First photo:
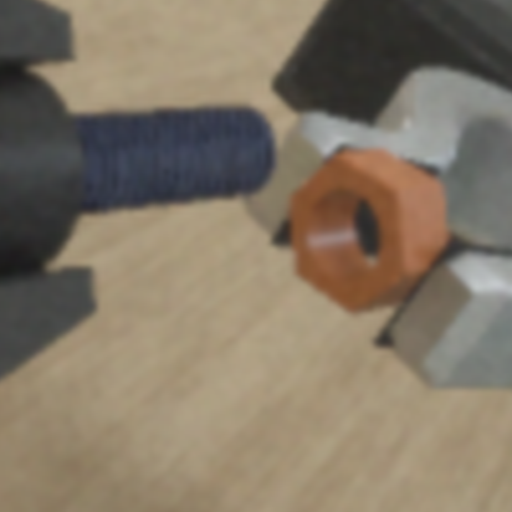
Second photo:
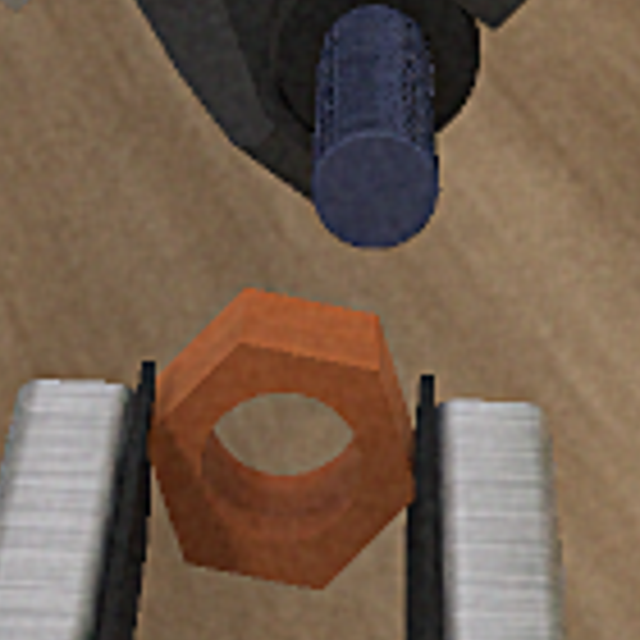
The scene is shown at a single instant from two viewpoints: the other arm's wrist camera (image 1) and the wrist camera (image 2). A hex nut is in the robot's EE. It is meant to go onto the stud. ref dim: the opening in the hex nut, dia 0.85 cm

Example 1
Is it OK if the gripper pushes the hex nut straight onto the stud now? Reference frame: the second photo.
No. Move the hex nut 5 mm right and 7 mm to the near side. Then guide it straight on.
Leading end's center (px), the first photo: (343, 234)
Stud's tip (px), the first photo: (244, 150)
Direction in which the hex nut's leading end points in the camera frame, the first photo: [-0.71, 0.09, -0.69]
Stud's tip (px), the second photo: (375, 192)
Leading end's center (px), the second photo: (285, 404)
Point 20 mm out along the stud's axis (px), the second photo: (375, 346)
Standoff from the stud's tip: 13 mm
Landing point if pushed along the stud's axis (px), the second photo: (294, 296)
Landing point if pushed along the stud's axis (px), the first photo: (243, 249)
